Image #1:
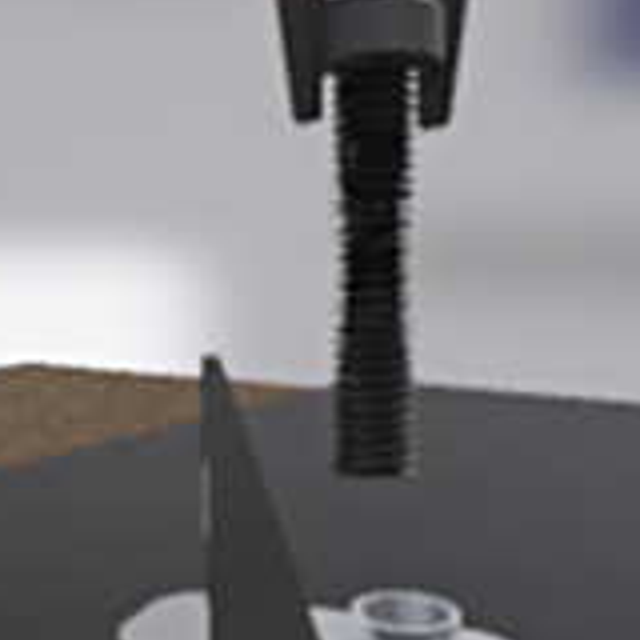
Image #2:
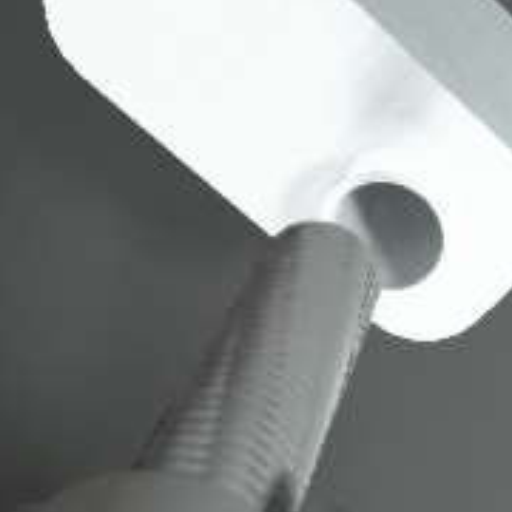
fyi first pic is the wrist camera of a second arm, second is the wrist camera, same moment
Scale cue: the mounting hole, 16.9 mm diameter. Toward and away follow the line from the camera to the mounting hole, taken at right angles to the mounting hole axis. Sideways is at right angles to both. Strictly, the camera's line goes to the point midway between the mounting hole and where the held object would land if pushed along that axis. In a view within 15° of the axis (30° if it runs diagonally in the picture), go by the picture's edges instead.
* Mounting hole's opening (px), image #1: (405, 611)
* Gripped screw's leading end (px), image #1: (373, 474)
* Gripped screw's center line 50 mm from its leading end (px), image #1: (373, 205)
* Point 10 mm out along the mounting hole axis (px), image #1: (406, 559)
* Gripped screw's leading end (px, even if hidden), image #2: (320, 276)
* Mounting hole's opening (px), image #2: (386, 237)
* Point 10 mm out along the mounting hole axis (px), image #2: (376, 263)
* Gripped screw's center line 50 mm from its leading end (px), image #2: (232, 457)
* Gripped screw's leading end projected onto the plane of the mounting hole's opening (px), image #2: (350, 205)
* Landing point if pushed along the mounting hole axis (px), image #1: (370, 606)
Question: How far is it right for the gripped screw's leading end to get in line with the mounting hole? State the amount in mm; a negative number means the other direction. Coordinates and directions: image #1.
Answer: +6.5
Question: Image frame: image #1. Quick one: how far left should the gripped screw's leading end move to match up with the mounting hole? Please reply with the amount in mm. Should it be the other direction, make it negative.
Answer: -6.5
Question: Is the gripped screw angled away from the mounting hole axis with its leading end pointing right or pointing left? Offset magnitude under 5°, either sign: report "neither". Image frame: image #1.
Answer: neither
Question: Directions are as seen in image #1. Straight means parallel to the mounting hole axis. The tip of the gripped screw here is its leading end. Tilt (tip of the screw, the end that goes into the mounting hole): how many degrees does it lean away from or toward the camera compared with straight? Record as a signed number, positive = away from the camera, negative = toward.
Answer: -1.6°
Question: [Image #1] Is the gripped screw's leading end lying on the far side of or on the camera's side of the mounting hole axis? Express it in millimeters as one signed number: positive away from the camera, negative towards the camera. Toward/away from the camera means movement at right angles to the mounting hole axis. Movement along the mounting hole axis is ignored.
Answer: +1.4
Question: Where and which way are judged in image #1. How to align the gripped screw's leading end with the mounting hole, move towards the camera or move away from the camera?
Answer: Towards
